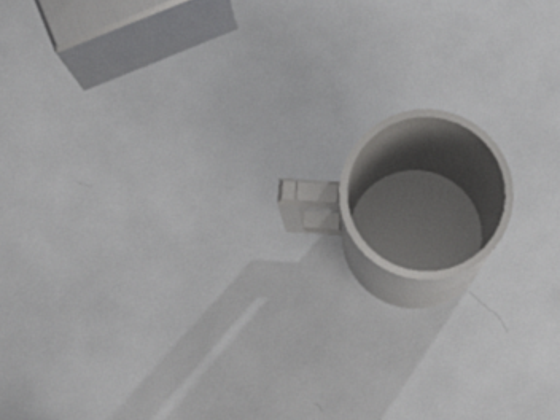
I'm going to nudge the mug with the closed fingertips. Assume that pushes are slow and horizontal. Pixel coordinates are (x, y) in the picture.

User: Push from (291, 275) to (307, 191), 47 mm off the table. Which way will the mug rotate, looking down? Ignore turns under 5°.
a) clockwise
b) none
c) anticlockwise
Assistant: a

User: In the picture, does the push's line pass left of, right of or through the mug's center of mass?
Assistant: Left of it

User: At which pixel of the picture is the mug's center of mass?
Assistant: (406, 218)
